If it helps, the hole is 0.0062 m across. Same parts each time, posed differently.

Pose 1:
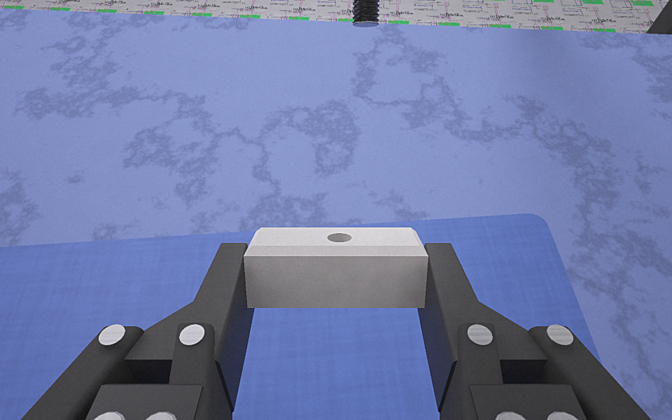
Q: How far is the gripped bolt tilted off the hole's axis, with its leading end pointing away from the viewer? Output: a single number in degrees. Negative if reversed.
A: -3
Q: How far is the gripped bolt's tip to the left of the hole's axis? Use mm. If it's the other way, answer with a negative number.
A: -5.6
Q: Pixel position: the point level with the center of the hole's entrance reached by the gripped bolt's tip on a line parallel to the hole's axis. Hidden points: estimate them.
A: [361, 236]
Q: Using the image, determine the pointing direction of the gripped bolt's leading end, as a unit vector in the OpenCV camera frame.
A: [0.00, 0.96, 0.26]
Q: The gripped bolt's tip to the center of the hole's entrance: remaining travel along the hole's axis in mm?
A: 49.3 mm

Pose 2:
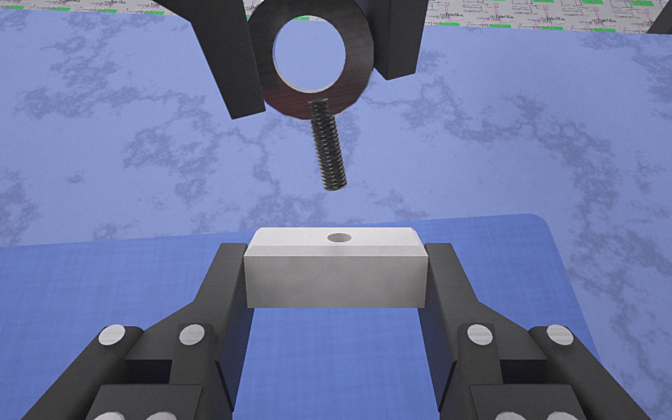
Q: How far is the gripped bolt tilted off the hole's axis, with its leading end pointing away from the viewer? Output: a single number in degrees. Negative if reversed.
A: 9
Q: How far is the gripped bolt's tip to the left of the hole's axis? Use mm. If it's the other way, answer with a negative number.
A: 0.9
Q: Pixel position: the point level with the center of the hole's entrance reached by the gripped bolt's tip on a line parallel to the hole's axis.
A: [335, 241]
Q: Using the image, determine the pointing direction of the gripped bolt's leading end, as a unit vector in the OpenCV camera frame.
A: [0.18, 0.88, 0.45]
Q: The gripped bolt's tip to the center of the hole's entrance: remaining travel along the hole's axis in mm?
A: 14.0 mm

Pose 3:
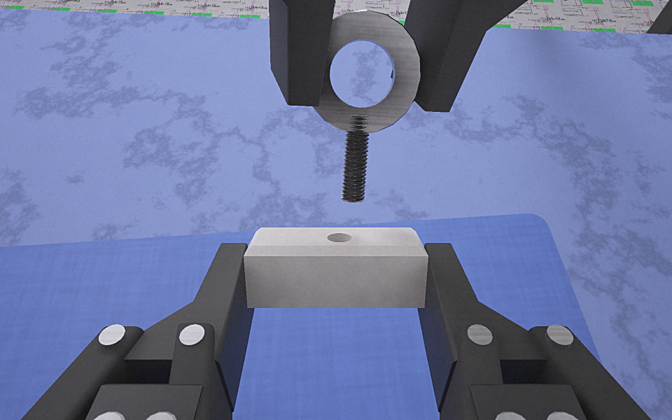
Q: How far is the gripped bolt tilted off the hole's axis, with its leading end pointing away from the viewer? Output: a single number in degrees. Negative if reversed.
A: -1
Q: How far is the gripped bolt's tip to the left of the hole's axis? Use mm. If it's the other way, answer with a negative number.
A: -3.2
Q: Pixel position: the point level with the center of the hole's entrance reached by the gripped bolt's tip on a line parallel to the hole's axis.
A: [352, 234]
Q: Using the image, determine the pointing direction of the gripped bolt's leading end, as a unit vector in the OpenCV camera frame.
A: [-0.06, 0.96, 0.29]
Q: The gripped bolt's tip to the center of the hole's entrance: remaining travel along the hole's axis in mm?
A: 9.4 mm

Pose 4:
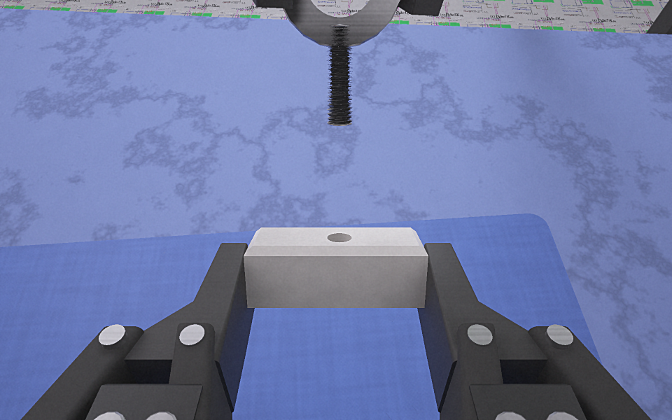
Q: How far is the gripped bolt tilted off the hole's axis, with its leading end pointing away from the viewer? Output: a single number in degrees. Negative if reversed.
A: 0
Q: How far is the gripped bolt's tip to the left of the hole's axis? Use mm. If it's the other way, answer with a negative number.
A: 0.0
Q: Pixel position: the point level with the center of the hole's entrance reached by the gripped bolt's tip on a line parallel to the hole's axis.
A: [339, 237]
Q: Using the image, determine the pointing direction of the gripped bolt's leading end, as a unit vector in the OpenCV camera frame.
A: [0.00, 0.95, 0.31]
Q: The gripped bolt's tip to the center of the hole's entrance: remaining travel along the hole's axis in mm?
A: 28.1 mm

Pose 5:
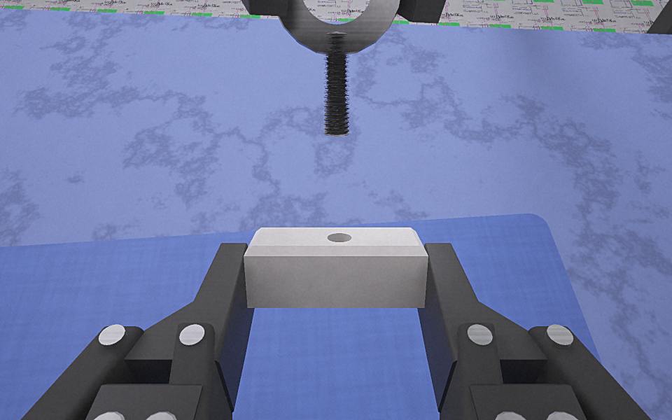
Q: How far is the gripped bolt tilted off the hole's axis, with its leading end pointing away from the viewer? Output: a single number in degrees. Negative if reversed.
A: 0
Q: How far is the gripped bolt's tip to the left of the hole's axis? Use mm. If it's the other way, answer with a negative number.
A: 0.7
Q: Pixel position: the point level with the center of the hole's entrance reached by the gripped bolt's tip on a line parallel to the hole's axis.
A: [336, 243]
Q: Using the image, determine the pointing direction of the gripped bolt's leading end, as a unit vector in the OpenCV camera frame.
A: [0.00, 0.95, 0.31]
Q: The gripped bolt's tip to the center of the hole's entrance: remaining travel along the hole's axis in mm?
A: 26.3 mm

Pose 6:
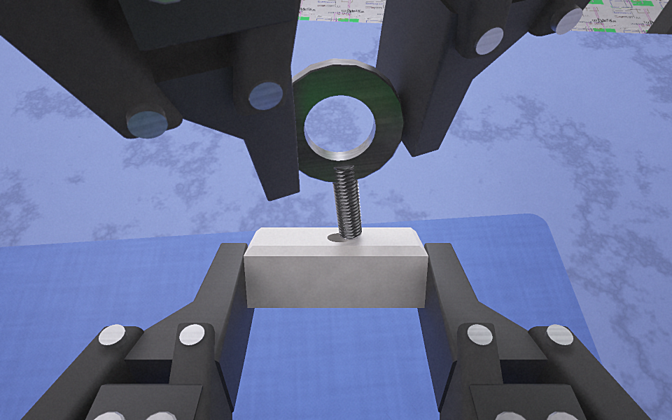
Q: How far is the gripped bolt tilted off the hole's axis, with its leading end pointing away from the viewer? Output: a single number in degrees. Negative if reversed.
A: 20
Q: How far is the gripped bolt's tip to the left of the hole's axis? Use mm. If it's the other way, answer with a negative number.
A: -2.8
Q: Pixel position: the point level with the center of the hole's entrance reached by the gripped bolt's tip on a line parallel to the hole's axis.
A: [350, 236]
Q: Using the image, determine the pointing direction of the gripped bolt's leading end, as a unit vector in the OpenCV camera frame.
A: [0.10, 0.78, 0.62]
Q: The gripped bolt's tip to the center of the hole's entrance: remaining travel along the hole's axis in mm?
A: 1.1 mm
